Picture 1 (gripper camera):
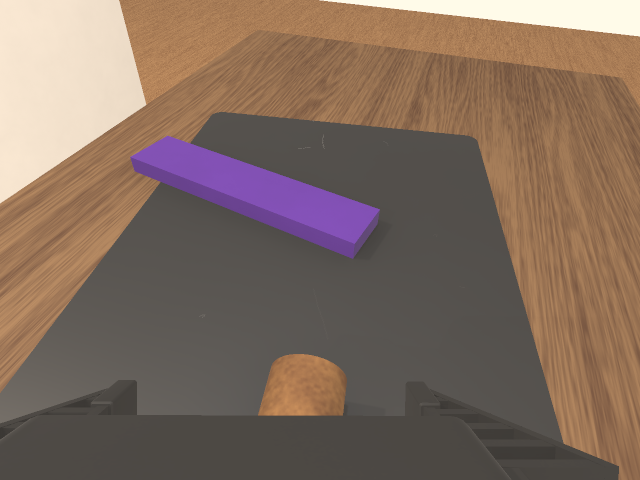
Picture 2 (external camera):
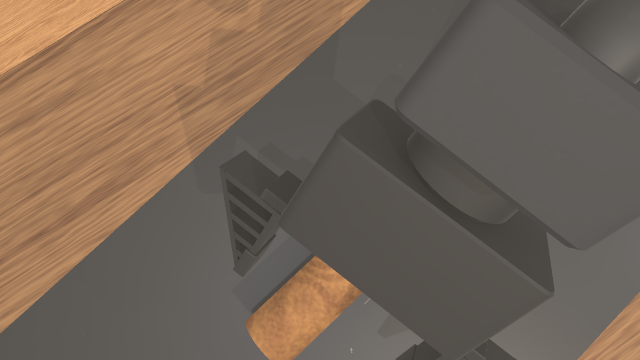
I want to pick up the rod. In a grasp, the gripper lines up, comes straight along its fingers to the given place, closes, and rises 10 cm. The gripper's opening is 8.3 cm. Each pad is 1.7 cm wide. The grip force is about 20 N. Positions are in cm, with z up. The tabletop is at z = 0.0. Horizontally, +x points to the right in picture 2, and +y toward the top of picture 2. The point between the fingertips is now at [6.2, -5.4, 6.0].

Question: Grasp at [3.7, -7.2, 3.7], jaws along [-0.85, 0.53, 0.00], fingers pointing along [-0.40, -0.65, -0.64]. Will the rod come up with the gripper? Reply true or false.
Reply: false
